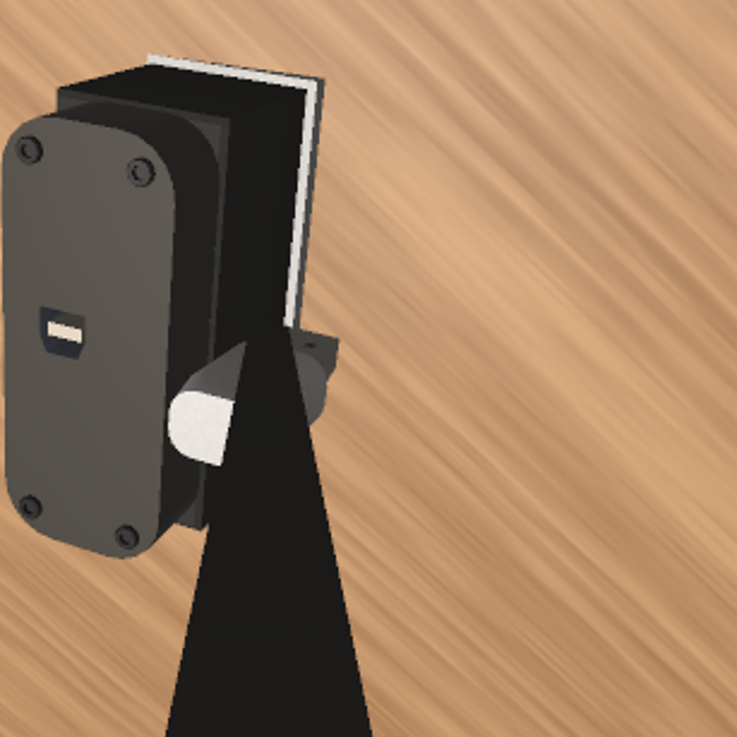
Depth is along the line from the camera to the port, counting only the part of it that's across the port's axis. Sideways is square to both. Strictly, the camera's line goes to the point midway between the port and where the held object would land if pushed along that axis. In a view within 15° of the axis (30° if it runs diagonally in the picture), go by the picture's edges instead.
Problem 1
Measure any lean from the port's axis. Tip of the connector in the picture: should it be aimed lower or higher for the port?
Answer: higher
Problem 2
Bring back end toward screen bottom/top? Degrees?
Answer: Toward screen bottom, 2°
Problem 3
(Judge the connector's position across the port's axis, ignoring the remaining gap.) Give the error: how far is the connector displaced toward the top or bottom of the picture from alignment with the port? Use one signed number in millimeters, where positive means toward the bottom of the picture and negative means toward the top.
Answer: +23.9 mm
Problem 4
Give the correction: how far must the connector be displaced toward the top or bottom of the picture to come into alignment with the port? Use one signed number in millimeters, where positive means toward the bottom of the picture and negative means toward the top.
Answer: -23.9 mm
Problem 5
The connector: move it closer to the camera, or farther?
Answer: Farther
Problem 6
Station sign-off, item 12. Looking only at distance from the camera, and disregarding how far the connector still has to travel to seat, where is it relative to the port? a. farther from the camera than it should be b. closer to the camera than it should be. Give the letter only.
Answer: b
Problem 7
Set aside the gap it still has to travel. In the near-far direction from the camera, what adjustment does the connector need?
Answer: Move it farther from the camera.
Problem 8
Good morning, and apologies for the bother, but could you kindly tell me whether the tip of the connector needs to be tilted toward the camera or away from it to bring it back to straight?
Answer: Toward
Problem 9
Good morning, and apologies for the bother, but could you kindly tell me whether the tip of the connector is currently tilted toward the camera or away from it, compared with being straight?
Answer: Away
